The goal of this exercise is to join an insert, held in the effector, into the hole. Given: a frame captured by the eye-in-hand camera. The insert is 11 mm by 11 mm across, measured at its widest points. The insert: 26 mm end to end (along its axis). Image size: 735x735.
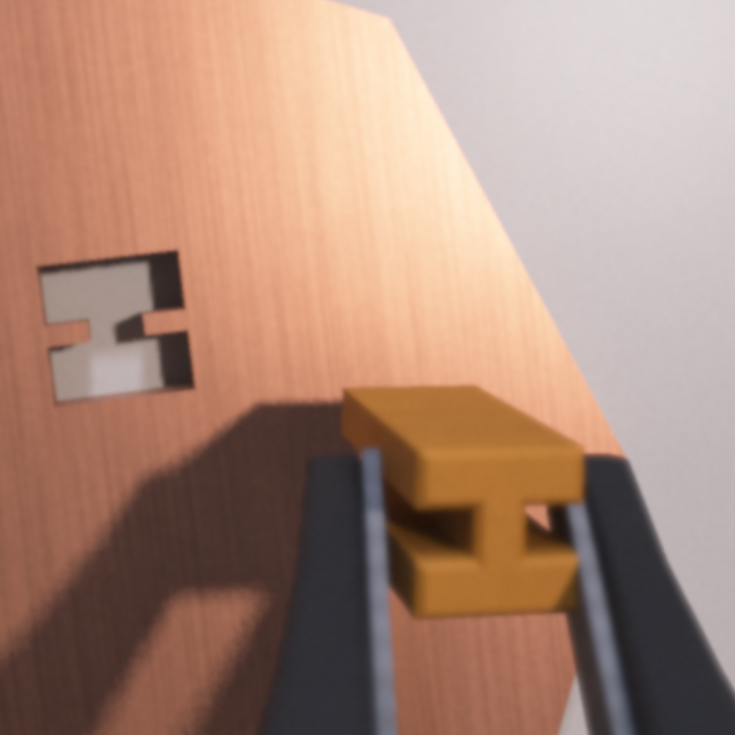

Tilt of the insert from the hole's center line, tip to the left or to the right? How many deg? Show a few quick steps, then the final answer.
Tip at (406, 452)
20 mm back along its center line: (476, 512)
If it were straight, that would be at (462, 493)
The difference has a component of 13.5 px to the right
At about 14.48 px/mm, that's 13.5 / 14.48 = 0.9 mm
Its tail end leans asin(0.9 / 20) = 3° that way, so its tip points to the left
Answer: 3 degrees left
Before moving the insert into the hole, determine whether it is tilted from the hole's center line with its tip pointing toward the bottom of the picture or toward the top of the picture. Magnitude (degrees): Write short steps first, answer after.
Tip at (406, 452)
20 mm back along its center line: (476, 512)
If it were straight, that would be at (462, 493)
The difference has a component of 19.1 px toward the bottom of the picture
At about 14.7 px/mm, that's 19.1 / 14.7 = 1.3 mm
Its tail end leans asin(1.3 / 20) = 4° that way, so its tip points toward the top of the picture
Answer: 4 degrees up
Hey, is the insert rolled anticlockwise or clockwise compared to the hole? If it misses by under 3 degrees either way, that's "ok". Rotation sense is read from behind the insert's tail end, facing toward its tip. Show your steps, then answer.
Across its tip, its midline runs from (406, 512) to (407, 391)
Matched to the hole, that would run from (413, 511) to (400, 391)
So it's rolled about 7° clockwise
Answer: clockwise
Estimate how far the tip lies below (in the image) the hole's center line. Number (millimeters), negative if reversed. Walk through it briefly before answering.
Tip at (406, 452), hole at (116, 328)
Gap along the axis ≈ 13.1 mm
Pushed straight in, it lands at (379, 431)
Its miss has a component of 106.1 px toward the bottom of the picture
Scale that way ≈ 11.19 px/mm
Offset = 106.1 / 11.19 = 9.5 mm
Answer: 9.5
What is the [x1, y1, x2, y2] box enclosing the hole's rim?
[39, 251, 192, 405]
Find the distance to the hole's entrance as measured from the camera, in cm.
12.9 cm
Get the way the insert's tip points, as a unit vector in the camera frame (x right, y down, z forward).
[-0.16, -0.10, 0.98]
